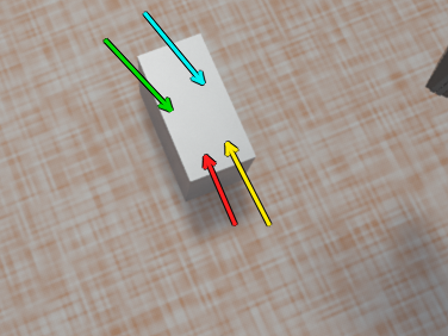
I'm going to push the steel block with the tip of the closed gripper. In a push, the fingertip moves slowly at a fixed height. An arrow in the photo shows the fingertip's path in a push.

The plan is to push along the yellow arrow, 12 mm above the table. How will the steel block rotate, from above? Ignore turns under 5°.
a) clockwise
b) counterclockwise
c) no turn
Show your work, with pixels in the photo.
The push goes from (268, 224) to (227, 143).
In the photo, it goes mostly up.
The center of mass is at (192, 121). Projected to the push's height, it's at (191, 125).
The push's line passes right of the center of mass.
Pushing up, right of the center of mass, turns it counterclockwise.
Answer: b
